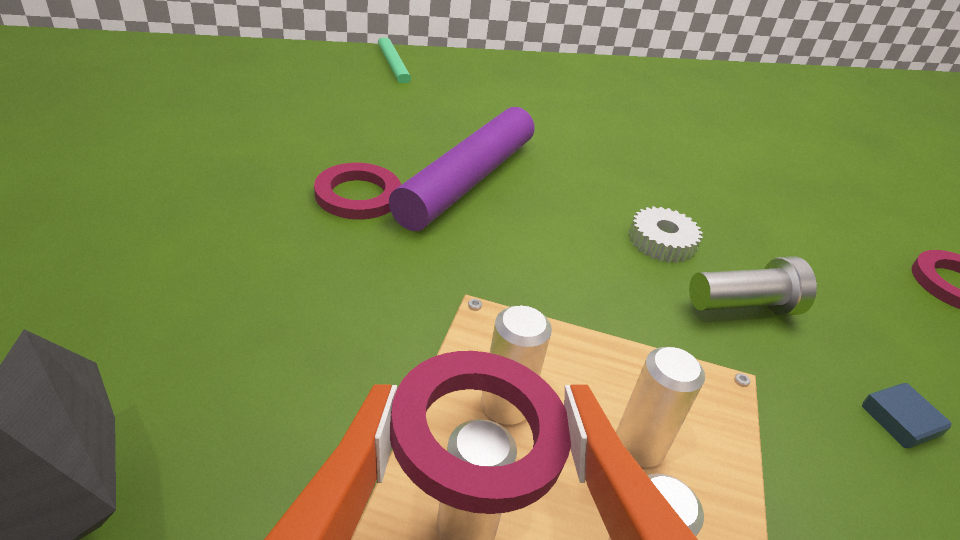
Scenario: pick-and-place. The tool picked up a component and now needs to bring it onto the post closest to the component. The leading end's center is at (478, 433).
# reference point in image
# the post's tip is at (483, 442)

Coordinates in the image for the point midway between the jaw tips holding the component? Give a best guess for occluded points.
(480, 404)
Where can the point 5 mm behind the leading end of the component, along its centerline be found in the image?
(482, 418)
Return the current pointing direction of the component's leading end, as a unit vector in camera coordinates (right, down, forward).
[-0.19, 0.78, 0.60]
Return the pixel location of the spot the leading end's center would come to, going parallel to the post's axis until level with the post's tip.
(473, 458)
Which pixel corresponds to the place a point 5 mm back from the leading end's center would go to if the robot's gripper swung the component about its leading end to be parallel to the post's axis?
(481, 419)
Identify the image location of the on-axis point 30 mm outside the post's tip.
(500, 357)
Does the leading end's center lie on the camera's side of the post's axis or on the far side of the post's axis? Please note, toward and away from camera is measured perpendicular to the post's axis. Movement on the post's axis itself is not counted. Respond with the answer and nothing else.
camera's side
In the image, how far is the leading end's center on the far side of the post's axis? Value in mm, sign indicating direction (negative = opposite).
-4.8
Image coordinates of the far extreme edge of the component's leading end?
(490, 370)
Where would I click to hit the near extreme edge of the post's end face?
(479, 465)
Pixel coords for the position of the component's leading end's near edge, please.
(462, 511)
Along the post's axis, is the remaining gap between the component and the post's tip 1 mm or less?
no
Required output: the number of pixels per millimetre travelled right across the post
4.2
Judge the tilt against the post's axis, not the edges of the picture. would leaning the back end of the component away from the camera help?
no
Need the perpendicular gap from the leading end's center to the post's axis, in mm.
5.1 mm
